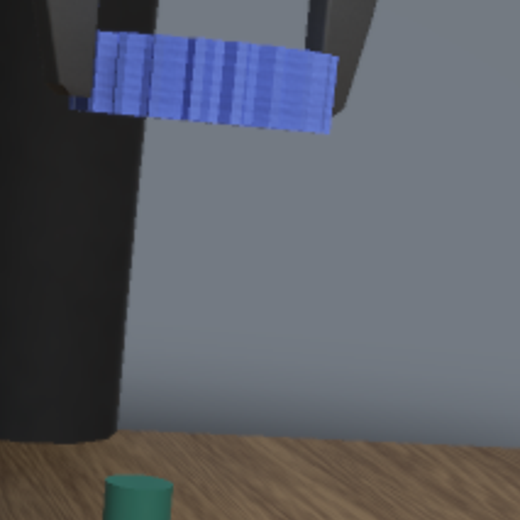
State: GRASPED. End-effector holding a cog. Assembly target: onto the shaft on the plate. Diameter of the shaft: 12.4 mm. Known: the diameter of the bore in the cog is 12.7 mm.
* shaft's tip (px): (139, 482)
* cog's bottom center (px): (199, 121)
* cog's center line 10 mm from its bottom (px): (204, 62)
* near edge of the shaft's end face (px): (138, 489)
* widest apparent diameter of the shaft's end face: 68 px
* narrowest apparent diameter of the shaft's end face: 14 px
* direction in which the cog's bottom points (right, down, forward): [-0.09, 0.97, 0.24]
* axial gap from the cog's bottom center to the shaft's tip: 64 mm
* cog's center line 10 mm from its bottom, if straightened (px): (204, 62)
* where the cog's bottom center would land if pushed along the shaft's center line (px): (167, 476)
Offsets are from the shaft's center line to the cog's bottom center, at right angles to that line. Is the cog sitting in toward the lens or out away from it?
out
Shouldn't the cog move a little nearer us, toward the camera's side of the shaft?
Yes
